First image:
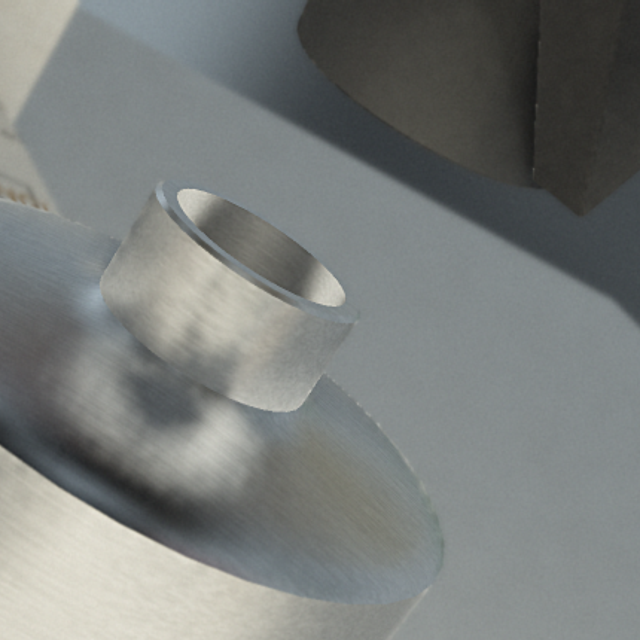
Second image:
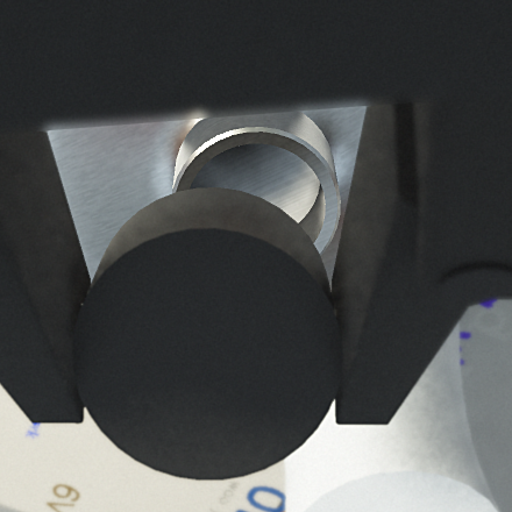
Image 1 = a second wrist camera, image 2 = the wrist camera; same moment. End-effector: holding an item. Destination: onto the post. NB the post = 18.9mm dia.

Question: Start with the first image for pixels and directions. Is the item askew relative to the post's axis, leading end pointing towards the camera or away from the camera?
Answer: Away
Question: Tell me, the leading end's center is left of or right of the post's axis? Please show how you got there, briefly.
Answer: Leading end at [434, 102], post at [263, 247]
Gap along the axis ≈ 17.0 mm
Pushed straight on, it lands at [316, 283]
Its miss has a component of 64.2 px right
Scale that way ≈ 12.79 px/mm
Offset = 64.2 / 12.79 = 5.0 mm
Answer: Right
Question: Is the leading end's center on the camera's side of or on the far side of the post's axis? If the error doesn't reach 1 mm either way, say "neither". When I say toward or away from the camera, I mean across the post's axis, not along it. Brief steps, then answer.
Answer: The first image: leading end at [434, 102], post at [263, 247]
The second image: leading end at [211, 304], post at [255, 210]
Let g be the gap along the axis, d the offset away from the first image's camera, and s the offset to the right in the first image
s ≈ 5.0 mm
In the first image it looks 16.4 mm out along the axis: 0.97 g + 0.25 d - 0.01 s = 16.4
In the second image it looks 8.9 mm out along the axis: 0.41 g + 0.8 d + 0.44 s = 8.9
Solving: g = 17.1 mm, d = -0.4 mm
Answer: neither
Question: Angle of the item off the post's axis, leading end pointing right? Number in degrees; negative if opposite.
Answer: 5
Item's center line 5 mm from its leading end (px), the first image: [466, 44]
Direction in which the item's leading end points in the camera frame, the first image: [-0.49, 0.73, 0.49]
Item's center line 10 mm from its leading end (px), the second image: [208, 339]
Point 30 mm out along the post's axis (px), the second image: [259, 354]
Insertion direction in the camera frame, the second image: [0.02, -0.58, 0.82]
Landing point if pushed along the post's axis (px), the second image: [215, 229]
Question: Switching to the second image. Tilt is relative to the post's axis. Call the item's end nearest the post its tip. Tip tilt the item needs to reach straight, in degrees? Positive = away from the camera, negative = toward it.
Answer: -11°
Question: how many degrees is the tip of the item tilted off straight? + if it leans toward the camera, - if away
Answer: -11°
